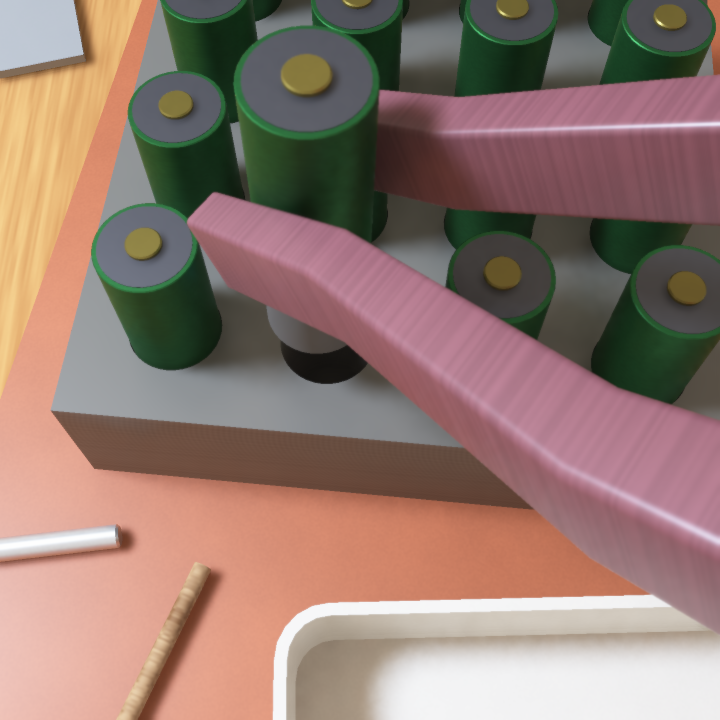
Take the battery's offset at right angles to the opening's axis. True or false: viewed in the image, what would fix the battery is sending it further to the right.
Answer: True
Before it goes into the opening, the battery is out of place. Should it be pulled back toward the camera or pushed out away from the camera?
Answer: Pushed out
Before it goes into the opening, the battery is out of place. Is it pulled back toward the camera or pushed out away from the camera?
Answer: Pulled back
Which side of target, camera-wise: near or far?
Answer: Near.
